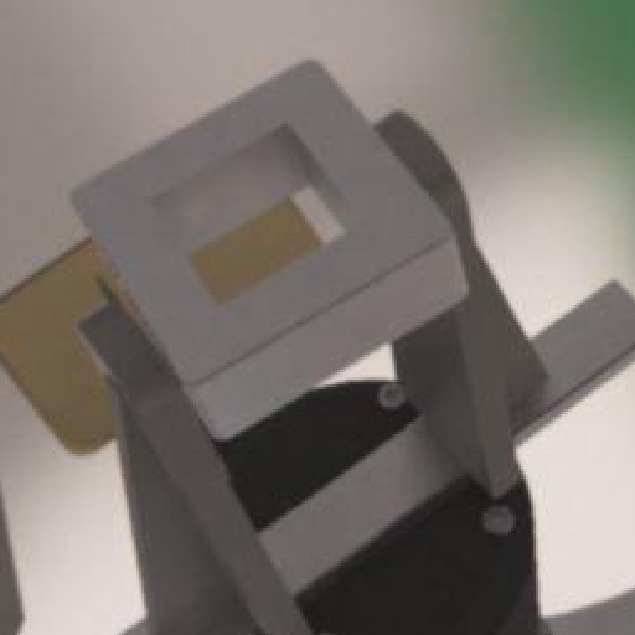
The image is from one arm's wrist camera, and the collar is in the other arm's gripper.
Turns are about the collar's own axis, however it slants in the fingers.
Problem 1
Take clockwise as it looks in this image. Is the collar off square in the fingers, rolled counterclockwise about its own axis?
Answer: No
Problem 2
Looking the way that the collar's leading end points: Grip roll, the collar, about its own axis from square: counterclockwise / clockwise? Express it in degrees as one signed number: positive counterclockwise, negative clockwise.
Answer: 6
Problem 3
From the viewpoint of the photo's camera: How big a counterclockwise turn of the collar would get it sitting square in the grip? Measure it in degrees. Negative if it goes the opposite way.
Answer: 6
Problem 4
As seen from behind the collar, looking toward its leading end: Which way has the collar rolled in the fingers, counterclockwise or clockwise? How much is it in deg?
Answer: 6° counterclockwise
